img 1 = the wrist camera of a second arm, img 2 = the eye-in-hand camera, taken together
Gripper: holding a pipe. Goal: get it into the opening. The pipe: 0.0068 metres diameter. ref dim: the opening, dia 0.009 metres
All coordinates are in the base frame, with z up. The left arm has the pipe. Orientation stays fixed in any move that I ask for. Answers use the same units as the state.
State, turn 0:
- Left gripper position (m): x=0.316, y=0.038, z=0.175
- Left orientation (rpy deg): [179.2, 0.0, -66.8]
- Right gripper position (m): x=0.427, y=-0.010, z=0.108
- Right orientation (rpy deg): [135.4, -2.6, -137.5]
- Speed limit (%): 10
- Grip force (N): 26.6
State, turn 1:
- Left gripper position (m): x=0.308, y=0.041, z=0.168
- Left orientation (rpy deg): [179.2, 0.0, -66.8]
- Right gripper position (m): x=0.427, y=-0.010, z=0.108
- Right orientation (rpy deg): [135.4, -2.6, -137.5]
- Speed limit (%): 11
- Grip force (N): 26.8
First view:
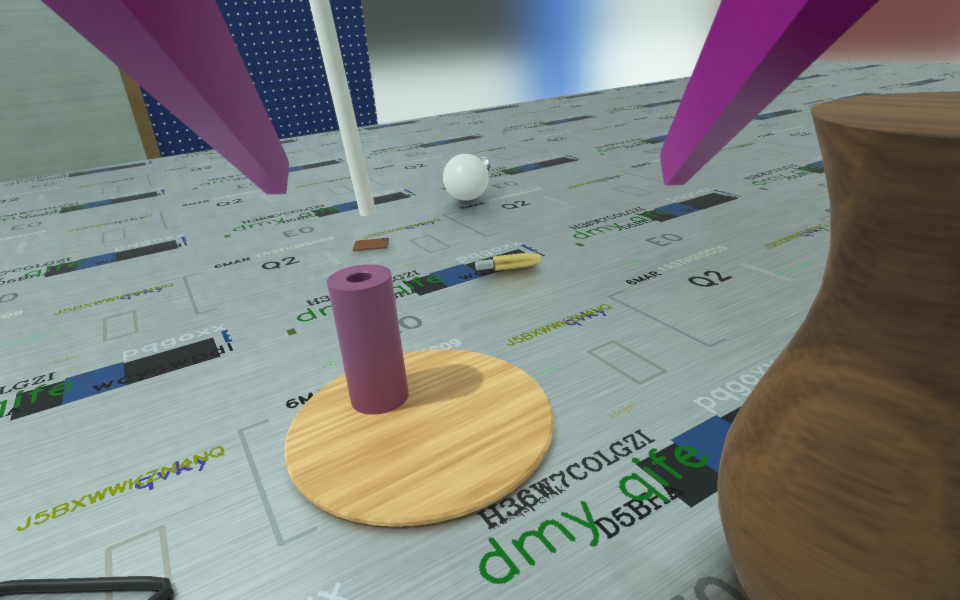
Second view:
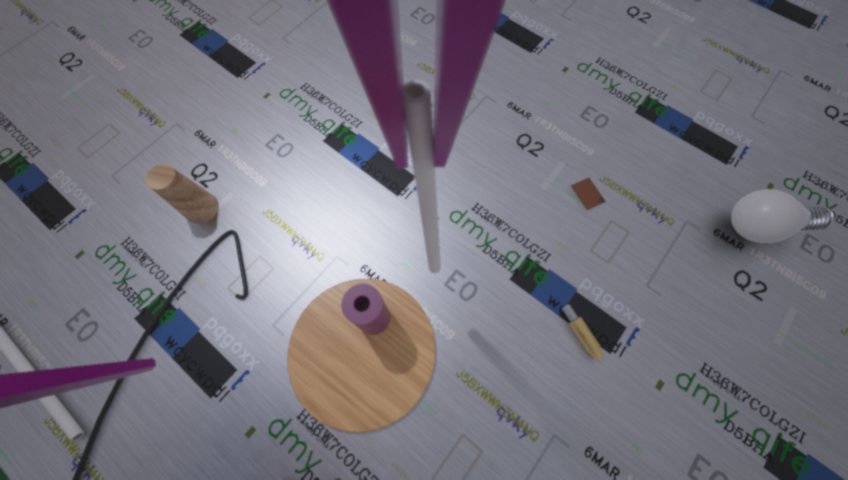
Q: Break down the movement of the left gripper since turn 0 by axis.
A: x=-0.008, y=0.003, z=-0.007
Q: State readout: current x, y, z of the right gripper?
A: x=0.427, y=-0.010, z=0.108
